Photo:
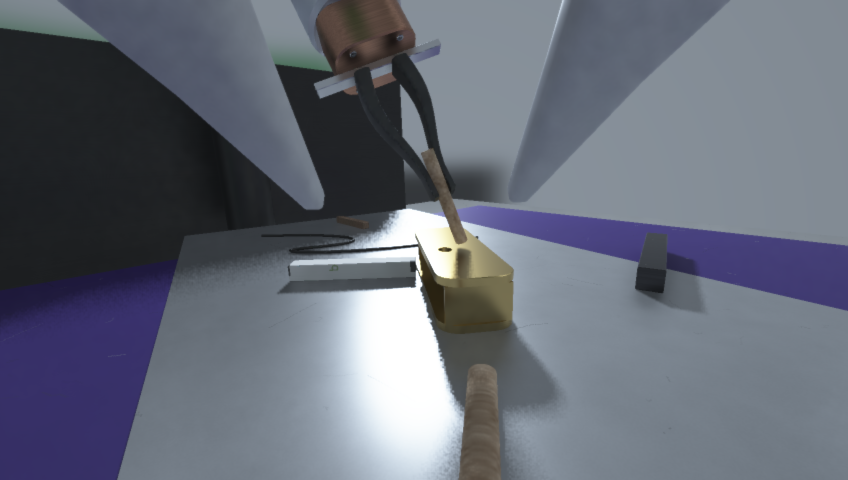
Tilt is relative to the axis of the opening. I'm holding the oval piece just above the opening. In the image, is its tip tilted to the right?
Yes
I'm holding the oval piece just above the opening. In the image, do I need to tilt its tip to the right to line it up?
No
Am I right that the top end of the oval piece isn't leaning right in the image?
Yes
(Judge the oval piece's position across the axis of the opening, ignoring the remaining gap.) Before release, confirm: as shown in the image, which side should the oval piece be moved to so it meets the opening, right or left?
Left
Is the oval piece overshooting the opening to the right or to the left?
right
